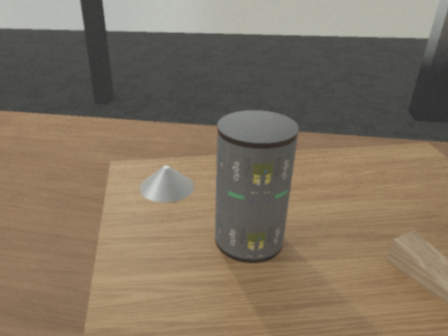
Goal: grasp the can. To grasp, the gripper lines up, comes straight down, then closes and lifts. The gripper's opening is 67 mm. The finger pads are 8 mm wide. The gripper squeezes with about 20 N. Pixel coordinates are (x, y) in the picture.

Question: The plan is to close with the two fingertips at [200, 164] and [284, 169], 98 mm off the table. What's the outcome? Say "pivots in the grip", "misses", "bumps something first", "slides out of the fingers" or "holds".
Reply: slides out of the fingers
